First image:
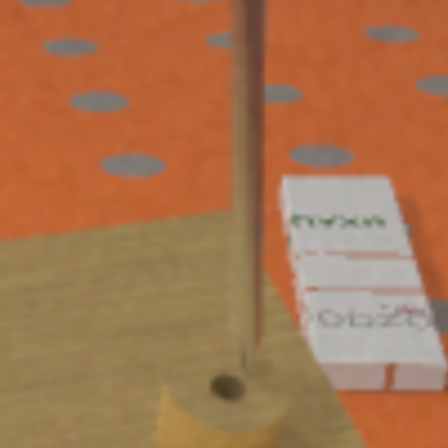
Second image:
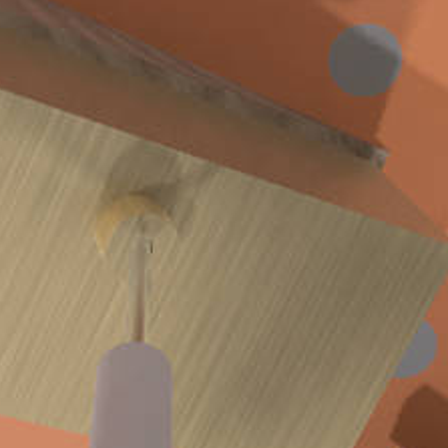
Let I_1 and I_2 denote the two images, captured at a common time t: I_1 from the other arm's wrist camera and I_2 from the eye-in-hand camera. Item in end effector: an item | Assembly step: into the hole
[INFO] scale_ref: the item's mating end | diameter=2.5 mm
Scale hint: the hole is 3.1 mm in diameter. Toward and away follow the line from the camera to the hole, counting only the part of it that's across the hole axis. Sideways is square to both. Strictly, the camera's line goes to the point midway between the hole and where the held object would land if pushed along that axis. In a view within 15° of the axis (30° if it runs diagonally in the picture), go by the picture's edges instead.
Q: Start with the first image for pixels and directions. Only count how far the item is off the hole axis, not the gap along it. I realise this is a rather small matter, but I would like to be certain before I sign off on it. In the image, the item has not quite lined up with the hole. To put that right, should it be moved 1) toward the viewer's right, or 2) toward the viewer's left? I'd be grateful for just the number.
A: 2
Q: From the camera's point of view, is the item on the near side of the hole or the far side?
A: The far side.
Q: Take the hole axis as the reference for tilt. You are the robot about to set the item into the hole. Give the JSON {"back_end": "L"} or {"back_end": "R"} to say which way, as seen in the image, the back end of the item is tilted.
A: {"back_end": "L"}
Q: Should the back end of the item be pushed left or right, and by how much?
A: Right, 12.9°
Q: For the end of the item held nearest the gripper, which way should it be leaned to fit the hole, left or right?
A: right
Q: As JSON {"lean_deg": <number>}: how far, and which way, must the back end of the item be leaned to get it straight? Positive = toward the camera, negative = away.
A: {"lean_deg": 9.2}
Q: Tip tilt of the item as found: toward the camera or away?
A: As found, the tip is tilted 9.2° toward the camera.
